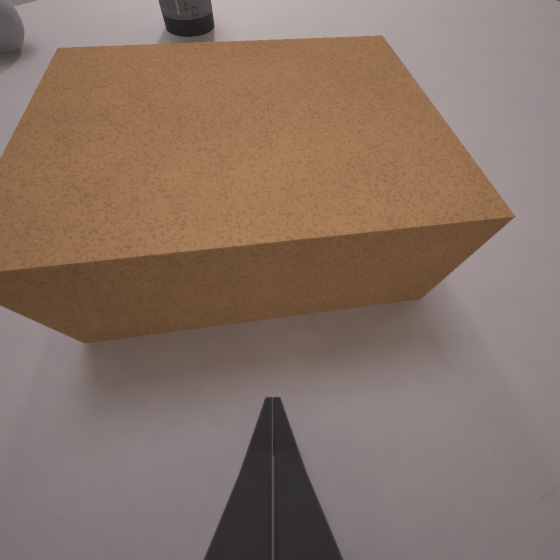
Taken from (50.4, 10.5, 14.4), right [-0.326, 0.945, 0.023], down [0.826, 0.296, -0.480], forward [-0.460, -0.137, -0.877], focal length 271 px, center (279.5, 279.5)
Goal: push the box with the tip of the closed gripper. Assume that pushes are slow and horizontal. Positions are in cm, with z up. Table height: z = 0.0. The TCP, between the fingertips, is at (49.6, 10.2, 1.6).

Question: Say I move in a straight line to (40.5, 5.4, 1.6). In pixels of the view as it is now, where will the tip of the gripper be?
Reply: (248, 220)

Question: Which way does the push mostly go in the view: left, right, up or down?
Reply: up

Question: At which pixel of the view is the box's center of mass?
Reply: (245, 177)

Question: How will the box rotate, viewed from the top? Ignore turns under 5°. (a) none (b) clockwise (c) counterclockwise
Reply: a
